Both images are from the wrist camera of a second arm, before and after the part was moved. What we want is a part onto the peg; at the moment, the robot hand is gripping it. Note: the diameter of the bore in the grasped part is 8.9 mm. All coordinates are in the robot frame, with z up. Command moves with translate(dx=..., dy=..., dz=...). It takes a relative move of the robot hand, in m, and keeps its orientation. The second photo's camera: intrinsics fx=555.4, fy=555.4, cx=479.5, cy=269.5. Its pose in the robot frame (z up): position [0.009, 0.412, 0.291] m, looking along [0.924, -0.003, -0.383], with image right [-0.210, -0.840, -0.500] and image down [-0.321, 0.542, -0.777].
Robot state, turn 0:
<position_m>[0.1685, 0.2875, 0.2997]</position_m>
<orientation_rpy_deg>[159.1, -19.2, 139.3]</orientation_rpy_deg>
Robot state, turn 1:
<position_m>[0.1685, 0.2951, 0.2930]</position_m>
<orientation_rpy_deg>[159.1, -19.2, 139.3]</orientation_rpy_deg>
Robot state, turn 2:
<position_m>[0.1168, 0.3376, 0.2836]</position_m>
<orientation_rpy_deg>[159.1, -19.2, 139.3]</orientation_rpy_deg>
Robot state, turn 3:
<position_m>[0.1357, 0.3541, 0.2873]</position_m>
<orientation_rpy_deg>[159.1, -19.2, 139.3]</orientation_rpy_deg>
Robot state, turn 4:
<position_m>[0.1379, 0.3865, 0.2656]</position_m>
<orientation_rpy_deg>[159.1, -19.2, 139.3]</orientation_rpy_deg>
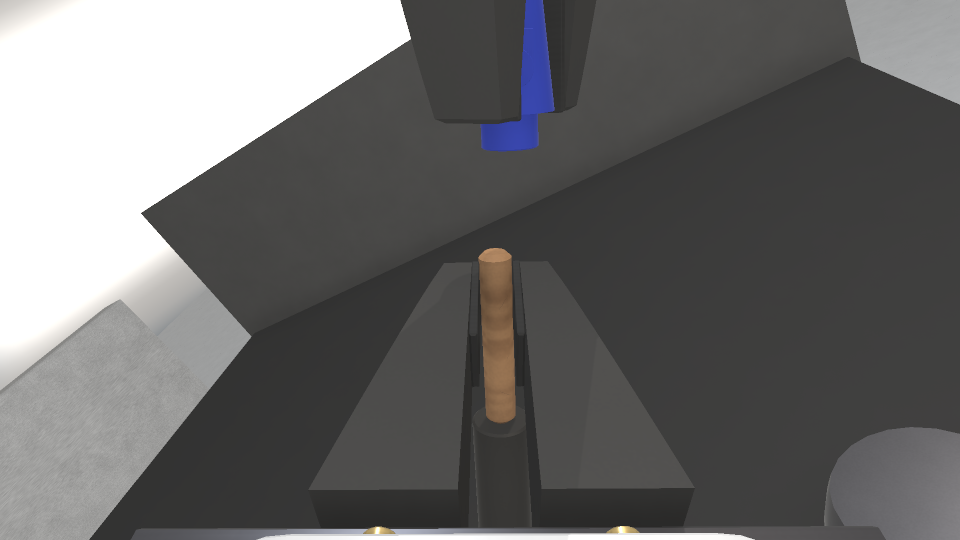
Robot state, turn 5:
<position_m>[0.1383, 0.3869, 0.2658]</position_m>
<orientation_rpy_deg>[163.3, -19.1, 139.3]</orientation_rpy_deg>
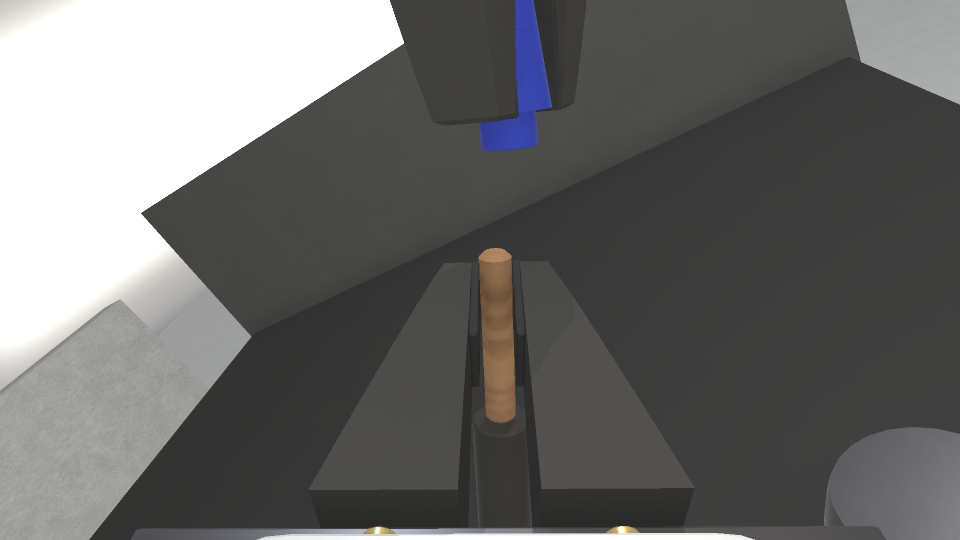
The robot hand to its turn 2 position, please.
translate(dx=-0.0215, dy=-0.0493, dz=0.0178)
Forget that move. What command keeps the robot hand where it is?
translate(dx=0.0000, dy=0.0000, dz=0.0000)
